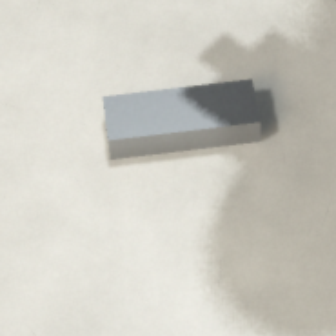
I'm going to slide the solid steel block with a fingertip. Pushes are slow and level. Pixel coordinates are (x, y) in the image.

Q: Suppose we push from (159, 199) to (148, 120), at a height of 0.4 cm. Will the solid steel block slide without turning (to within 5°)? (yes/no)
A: no
